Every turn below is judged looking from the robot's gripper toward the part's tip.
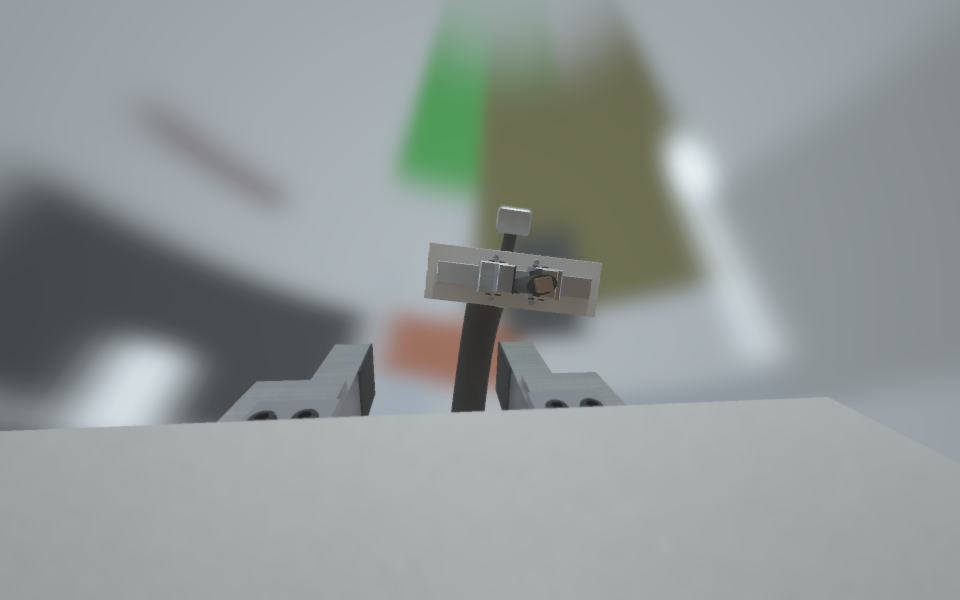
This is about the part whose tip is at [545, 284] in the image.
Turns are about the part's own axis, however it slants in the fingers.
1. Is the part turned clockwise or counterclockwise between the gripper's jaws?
Clockwise
